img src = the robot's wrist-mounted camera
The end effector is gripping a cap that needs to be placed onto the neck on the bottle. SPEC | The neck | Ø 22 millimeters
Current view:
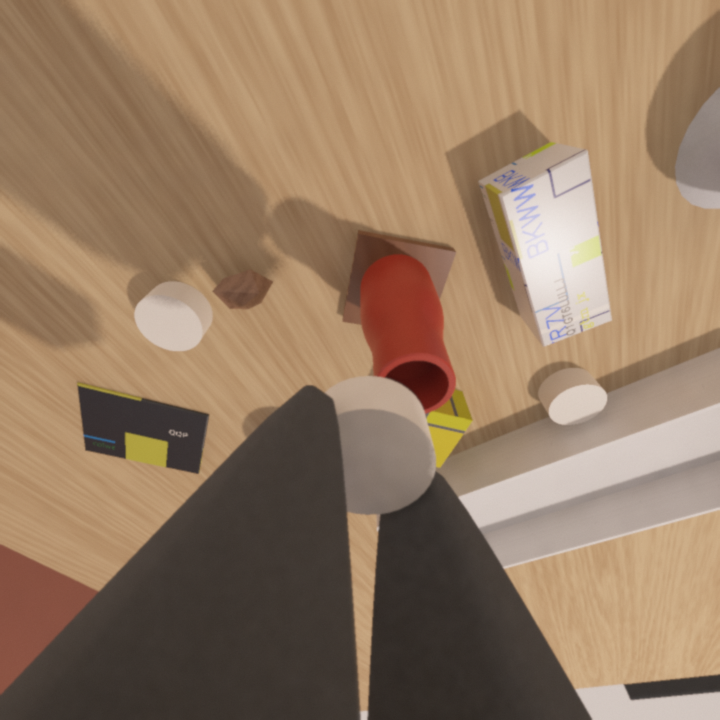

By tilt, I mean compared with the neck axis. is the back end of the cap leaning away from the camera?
no

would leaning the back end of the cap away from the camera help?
yes

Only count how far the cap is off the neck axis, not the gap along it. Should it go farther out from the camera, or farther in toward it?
Farther out from the camera, 3.5 mm.

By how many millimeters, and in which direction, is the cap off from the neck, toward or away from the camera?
3.5 mm toward the camera

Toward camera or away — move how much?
3.5 mm away from the camera.

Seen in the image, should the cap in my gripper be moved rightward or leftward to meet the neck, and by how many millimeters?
Rightward, 12.6 mm

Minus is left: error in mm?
-12.6 mm

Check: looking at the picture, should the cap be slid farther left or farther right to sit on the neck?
Farther right
